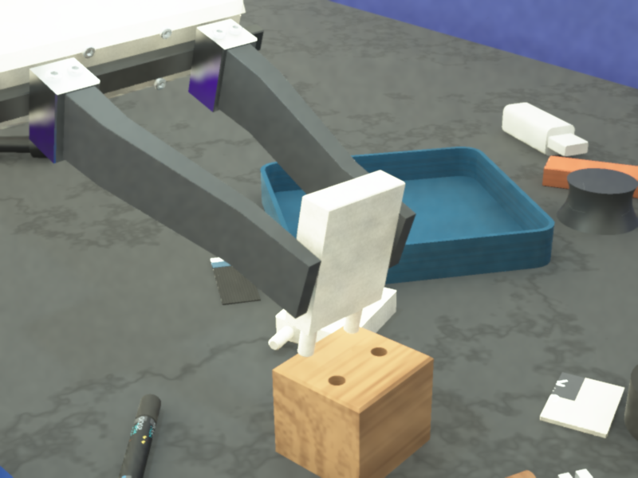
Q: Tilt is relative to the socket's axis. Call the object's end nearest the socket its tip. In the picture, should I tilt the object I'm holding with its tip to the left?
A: No
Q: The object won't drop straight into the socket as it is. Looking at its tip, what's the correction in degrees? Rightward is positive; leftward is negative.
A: +9°
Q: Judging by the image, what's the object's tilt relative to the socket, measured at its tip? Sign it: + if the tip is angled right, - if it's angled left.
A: -9°
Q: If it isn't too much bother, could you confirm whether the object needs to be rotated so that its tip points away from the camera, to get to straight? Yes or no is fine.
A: No
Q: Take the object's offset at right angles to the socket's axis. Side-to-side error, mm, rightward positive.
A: -9.9 mm
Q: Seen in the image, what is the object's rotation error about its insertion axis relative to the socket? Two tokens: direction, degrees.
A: clockwise 2
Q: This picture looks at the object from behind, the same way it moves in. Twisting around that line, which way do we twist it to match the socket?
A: Counterclockwise.
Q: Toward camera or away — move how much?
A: 1.4 mm toward the camera.
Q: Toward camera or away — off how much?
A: 1.4 mm away from the camera.
